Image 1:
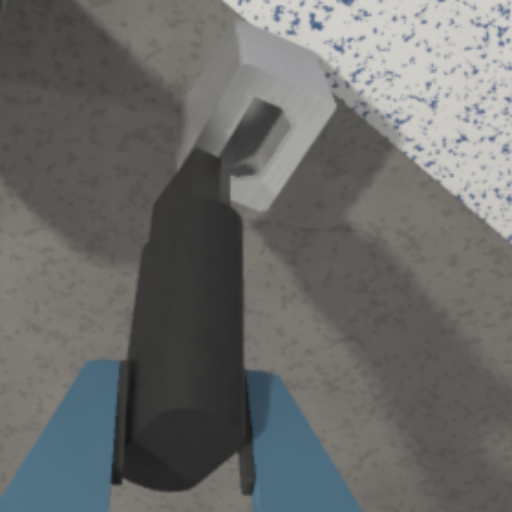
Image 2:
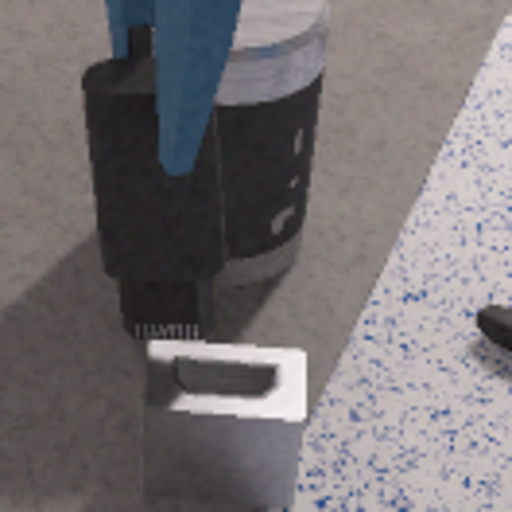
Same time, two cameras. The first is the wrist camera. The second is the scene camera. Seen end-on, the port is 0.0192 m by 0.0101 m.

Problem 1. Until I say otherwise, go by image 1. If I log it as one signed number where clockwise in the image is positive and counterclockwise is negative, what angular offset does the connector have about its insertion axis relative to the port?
3°
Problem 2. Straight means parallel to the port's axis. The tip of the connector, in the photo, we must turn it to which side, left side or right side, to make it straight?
left
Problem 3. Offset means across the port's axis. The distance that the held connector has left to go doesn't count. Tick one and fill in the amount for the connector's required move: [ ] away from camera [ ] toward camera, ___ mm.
Toward camera, 5.4 mm
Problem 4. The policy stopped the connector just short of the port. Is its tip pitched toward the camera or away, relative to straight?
Its tip is pitched toward the camera.
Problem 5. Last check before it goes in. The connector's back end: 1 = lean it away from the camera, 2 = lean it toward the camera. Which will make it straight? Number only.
2
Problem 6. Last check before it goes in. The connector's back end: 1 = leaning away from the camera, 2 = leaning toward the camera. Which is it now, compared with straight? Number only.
1
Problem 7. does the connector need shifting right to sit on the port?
yes
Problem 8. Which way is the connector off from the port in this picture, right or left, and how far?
Left, 13.4 mm
